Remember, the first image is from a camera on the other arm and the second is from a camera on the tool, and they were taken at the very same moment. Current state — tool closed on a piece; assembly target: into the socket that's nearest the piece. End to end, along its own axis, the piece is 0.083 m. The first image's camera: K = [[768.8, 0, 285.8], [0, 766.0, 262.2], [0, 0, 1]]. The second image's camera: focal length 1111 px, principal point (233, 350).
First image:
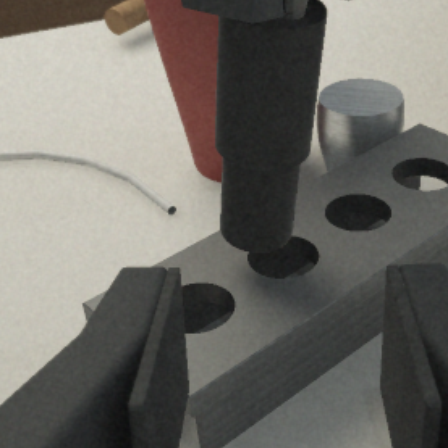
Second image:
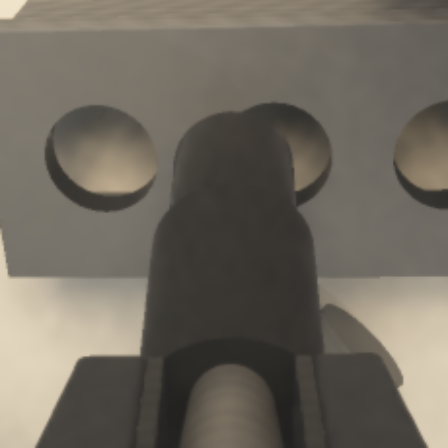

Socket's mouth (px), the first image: (283, 256)
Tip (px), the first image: (256, 231)
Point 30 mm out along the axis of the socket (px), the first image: (278, 153)
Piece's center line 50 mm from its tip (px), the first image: (271, 39)
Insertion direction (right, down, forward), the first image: [0.04, 0.79, 0.62]
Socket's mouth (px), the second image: (274, 158)
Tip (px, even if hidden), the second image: (233, 163)
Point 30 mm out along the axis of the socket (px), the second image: (265, 243)
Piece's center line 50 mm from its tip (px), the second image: (232, 375)
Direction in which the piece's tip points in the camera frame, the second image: [0.00, -0.62, 0.78]
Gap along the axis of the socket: 0.0093 m
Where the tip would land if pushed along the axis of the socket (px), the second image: (237, 140)
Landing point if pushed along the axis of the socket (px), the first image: (258, 260)

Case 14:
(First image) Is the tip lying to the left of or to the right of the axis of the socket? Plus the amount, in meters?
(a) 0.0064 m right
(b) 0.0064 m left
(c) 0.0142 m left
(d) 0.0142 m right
b

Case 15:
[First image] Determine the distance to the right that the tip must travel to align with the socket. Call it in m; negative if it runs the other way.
+0.0064

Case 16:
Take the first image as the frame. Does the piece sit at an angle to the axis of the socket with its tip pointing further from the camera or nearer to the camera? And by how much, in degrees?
Further, 2 deg

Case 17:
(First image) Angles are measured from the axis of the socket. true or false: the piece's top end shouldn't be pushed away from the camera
false

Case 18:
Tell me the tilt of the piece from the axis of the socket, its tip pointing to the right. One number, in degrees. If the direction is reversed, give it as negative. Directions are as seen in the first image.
-7

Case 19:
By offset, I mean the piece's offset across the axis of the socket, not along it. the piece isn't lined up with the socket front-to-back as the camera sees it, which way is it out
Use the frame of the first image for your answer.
forward, toward the camera

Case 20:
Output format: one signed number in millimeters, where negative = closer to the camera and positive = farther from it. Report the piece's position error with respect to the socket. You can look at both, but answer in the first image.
-1.3
